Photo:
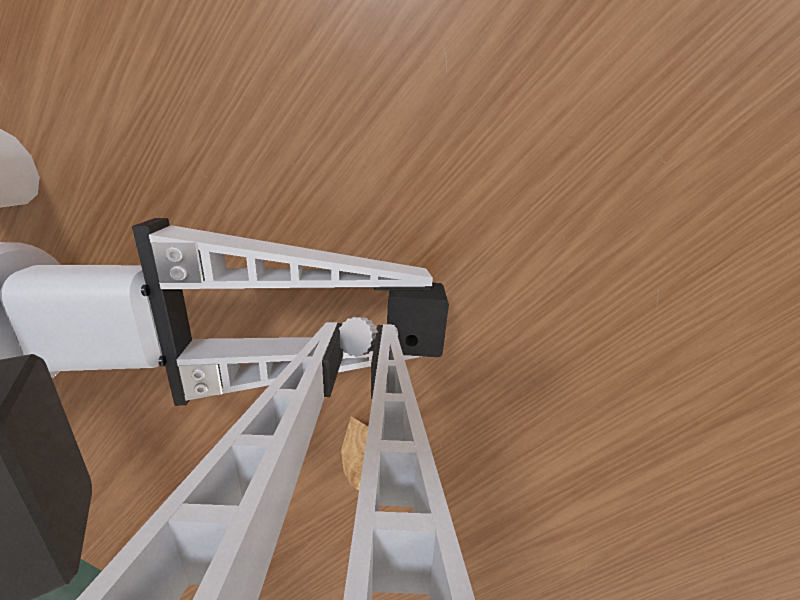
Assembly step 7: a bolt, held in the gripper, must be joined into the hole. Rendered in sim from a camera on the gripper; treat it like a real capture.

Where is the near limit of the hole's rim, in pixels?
(411, 334)
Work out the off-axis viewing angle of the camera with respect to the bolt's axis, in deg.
23 degrees
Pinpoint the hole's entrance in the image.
(411, 340)
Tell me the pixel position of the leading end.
(392, 332)
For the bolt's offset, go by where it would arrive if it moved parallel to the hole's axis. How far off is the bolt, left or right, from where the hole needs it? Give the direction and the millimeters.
9 mm left
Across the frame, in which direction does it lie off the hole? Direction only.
left
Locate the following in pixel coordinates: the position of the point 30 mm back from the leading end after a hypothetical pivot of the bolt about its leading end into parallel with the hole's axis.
(389, 369)
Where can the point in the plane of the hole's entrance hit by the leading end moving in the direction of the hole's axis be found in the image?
(392, 329)
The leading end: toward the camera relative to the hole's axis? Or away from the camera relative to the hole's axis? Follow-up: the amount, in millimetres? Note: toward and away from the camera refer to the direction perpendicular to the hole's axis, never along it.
Toward, 6 mm
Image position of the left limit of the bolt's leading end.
(386, 332)
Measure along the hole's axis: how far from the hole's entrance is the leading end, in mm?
3 mm
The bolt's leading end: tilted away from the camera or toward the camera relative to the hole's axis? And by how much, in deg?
Away, 24 degrees
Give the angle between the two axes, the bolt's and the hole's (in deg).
32 degrees
